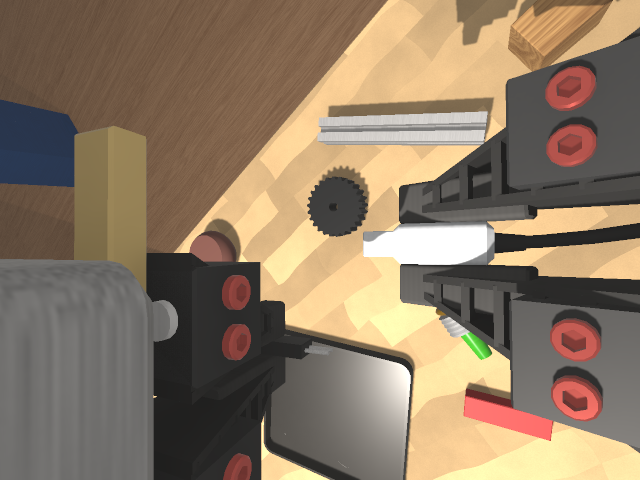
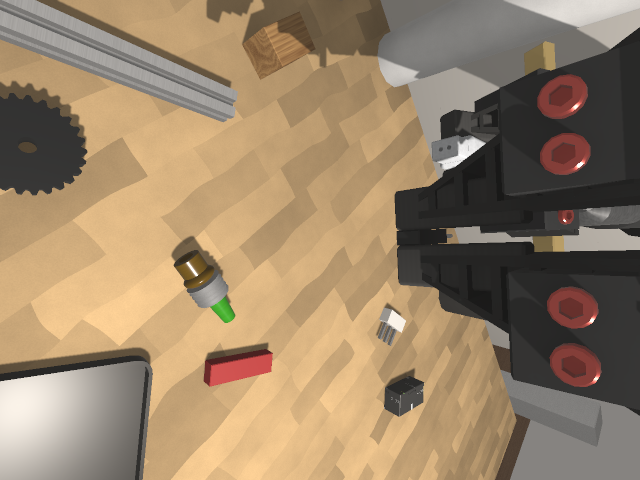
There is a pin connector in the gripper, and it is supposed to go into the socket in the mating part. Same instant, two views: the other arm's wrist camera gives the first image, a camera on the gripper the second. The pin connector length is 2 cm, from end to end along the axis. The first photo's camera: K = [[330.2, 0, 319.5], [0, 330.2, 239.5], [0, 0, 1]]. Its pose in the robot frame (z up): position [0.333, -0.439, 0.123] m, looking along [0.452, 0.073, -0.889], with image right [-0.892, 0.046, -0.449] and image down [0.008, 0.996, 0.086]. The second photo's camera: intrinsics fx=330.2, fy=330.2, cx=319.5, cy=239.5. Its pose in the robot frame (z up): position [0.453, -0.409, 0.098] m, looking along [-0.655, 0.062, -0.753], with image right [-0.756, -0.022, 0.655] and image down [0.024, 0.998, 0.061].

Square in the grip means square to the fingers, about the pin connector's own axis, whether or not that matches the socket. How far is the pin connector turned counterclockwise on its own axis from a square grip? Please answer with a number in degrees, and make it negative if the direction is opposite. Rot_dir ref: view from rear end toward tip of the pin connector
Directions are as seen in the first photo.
0

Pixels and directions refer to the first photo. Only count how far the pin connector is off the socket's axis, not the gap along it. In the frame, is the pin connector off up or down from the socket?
down

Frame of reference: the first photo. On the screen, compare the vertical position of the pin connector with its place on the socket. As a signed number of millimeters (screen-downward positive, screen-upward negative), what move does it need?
-26.5 mm
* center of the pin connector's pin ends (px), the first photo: (330,351)
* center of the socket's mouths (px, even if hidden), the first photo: (367,244)
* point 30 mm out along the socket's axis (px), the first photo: (263,245)
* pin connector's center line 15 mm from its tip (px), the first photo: (277,344)
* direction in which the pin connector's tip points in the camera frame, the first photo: [0.92, -0.01, -0.39]
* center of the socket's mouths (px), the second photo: (444,148)
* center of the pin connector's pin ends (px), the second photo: (446,236)
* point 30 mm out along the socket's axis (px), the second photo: (388,127)
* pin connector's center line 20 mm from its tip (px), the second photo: (408,237)
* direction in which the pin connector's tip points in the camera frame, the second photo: [0.71, -0.03, 0.70]
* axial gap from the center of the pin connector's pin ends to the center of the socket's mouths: 8.7 mm
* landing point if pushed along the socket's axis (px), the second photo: (459,235)
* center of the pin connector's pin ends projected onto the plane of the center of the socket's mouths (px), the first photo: (364,356)
